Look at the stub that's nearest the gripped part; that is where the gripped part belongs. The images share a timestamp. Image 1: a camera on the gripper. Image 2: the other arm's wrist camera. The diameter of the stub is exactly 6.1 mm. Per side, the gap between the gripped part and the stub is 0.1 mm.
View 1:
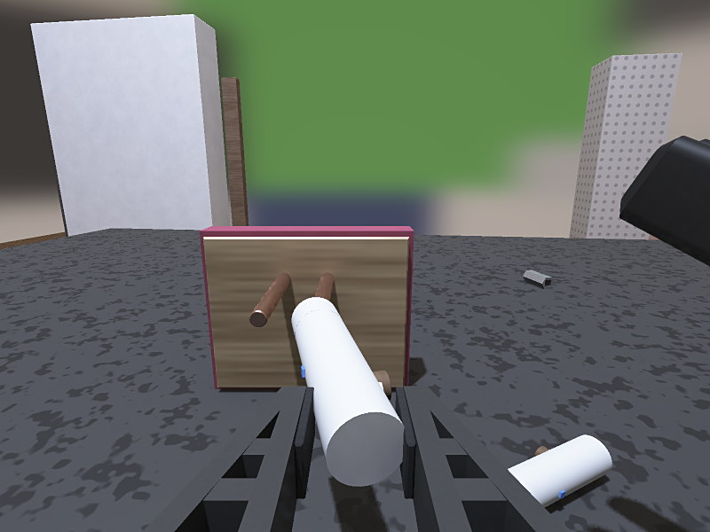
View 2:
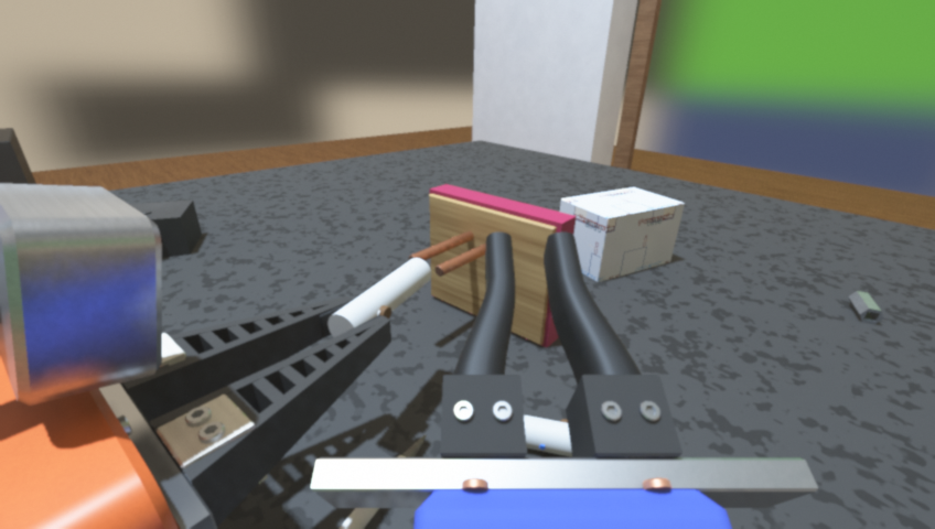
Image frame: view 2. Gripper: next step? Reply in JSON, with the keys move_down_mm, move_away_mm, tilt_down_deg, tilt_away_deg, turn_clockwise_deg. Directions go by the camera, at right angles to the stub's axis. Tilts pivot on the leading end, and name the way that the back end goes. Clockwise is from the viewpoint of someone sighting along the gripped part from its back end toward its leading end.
{"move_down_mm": 4.3, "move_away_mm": 4.0, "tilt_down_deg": -8, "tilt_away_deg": 12, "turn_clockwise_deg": 0}
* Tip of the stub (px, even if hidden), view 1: (317, 319)
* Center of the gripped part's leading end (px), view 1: (314, 318)
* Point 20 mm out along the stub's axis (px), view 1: (310, 345)
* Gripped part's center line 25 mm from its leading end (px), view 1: (330, 358)
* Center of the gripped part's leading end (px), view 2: (419, 270)
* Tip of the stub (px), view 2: (438, 271)
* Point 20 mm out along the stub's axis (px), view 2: (410, 284)
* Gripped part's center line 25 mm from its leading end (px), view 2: (389, 293)
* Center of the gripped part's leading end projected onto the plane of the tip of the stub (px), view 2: (439, 261)
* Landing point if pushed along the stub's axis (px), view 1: (319, 302)
